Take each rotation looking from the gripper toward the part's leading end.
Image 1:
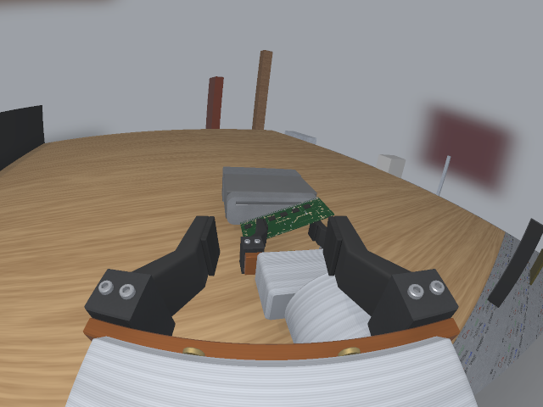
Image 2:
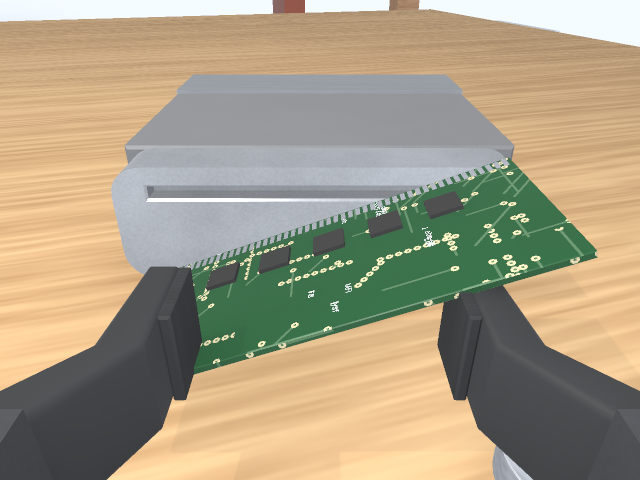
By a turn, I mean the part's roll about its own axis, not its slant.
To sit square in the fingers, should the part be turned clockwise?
Yes
